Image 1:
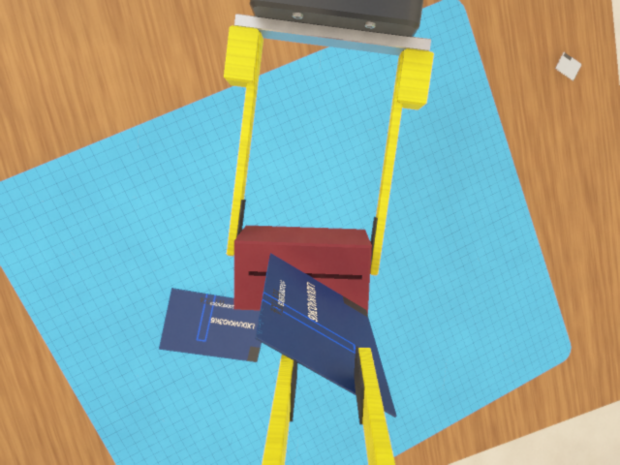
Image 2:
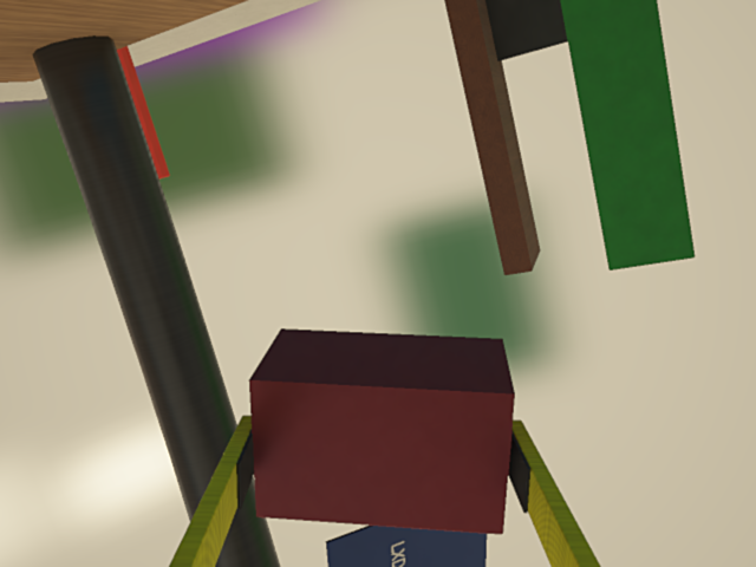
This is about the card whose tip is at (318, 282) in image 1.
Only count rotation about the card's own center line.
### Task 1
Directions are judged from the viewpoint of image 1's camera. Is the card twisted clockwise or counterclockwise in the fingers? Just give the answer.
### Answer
Clockwise
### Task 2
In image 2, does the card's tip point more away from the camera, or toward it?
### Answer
Toward
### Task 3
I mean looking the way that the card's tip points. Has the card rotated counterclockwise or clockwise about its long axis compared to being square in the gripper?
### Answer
Clockwise
